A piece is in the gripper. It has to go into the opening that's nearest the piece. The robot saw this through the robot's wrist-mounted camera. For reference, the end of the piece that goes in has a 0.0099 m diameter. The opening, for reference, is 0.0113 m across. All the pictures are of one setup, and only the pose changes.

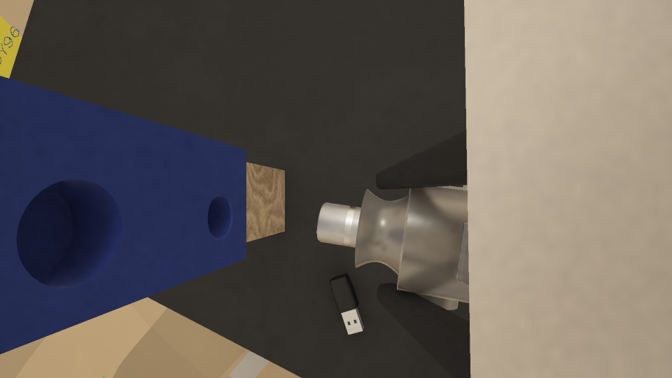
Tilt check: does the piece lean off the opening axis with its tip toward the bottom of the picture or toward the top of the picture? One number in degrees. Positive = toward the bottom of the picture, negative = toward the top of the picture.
-8
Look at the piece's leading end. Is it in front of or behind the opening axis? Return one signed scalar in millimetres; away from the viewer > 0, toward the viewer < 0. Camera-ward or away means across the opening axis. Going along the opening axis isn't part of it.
2
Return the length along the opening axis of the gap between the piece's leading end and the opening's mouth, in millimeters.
27

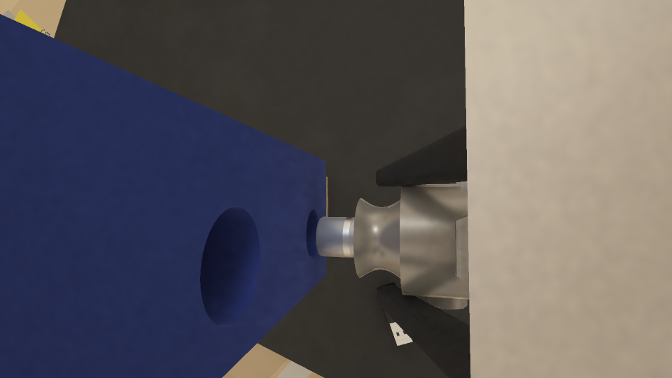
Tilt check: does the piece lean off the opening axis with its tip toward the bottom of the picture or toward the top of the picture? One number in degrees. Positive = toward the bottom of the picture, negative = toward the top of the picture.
0
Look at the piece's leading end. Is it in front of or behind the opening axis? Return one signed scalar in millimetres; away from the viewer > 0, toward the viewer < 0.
1
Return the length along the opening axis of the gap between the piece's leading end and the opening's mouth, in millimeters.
2

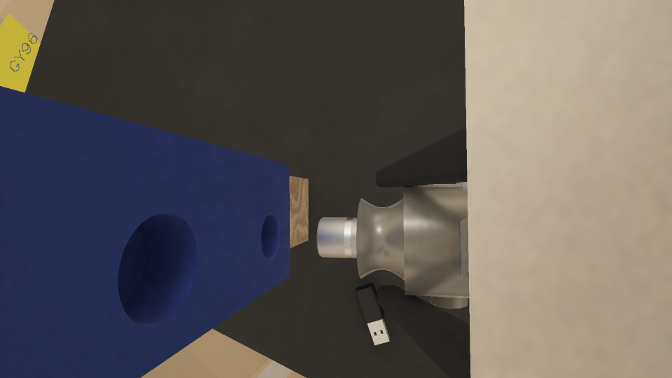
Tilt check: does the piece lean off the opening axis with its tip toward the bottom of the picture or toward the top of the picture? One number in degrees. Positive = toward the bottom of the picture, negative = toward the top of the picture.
0
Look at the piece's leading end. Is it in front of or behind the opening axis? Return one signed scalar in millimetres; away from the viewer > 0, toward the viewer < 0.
0
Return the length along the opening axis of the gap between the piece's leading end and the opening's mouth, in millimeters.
13
